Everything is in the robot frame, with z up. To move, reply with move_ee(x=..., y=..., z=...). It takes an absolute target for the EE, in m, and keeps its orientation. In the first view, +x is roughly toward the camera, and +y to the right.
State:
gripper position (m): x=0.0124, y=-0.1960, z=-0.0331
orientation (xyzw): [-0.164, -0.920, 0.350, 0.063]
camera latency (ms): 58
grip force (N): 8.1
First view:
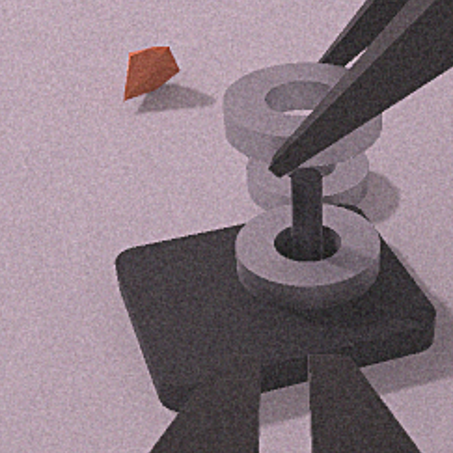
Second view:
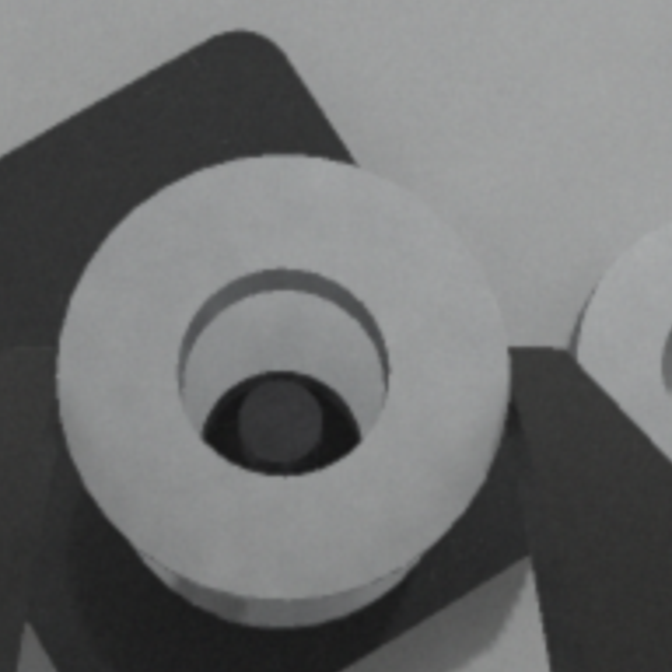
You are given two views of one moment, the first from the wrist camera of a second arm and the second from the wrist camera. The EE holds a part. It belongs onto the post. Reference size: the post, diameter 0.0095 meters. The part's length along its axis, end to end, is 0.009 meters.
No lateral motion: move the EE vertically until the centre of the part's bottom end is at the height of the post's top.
move_ee(x=0.0124, y=-0.1960, z=-0.0491)
